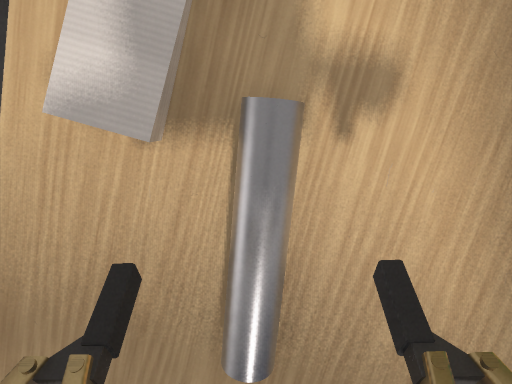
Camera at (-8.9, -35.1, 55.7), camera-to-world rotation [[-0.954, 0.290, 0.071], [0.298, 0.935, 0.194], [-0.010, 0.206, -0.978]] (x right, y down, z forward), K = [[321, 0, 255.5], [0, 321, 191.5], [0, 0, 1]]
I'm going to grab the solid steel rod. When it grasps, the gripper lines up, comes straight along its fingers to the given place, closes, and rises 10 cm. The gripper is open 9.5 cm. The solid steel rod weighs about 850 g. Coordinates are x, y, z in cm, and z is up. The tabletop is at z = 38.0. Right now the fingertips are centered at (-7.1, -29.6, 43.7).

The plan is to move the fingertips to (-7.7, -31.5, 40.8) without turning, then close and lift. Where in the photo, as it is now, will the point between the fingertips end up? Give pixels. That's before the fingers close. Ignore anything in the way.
(257, 205)

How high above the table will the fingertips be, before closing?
2.8 cm

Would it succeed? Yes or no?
No

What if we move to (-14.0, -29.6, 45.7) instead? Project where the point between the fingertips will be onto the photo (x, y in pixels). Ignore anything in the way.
(457, 239)

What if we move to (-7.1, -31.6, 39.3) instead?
(246, 199)
